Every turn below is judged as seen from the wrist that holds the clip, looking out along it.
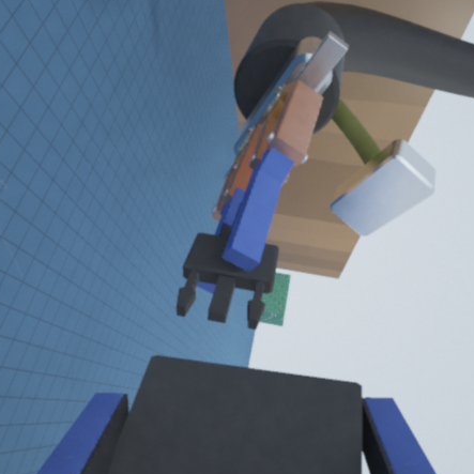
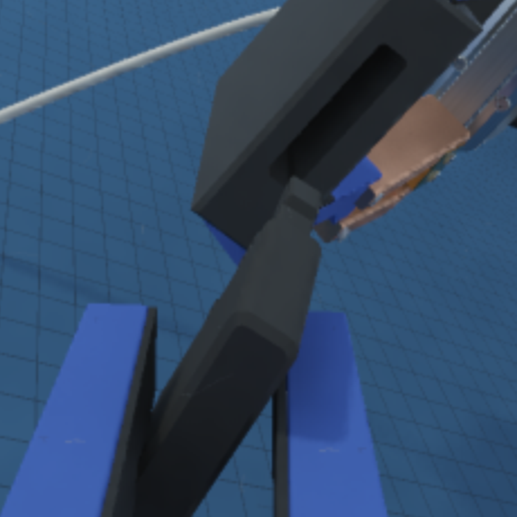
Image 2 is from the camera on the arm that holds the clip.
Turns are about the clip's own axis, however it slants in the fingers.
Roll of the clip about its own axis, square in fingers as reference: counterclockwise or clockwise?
Clockwise
